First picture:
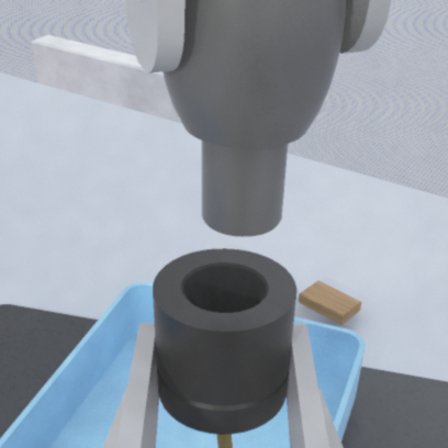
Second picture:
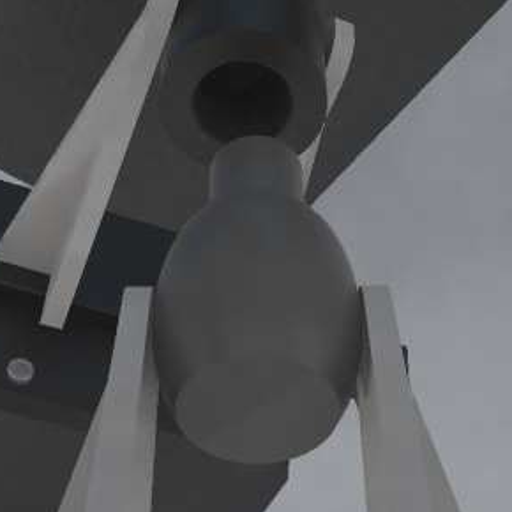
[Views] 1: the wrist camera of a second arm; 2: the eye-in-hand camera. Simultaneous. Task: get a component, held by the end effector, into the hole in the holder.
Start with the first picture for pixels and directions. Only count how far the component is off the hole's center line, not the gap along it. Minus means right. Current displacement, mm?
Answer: -2.3 mm

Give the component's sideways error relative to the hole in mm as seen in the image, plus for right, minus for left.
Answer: +2.3 mm

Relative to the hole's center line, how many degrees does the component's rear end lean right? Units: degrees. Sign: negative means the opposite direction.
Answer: 0

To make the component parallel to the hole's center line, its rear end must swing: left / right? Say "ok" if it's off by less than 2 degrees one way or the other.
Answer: ok

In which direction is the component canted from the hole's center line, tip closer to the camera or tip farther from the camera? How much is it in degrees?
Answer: 0 degrees

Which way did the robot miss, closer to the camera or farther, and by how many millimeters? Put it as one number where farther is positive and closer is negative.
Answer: -0.7 mm
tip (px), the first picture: (241,217)
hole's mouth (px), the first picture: (224,286)
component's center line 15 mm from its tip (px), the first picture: (245,121)
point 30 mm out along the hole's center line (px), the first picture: (228,108)
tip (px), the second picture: (256,171)
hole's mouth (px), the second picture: (242,105)
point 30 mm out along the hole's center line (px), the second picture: (240,243)
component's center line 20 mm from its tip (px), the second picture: (256,272)
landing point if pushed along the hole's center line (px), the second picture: (256,114)
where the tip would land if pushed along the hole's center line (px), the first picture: (238,289)

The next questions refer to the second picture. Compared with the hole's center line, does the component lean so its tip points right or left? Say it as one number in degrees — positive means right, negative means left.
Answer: 0
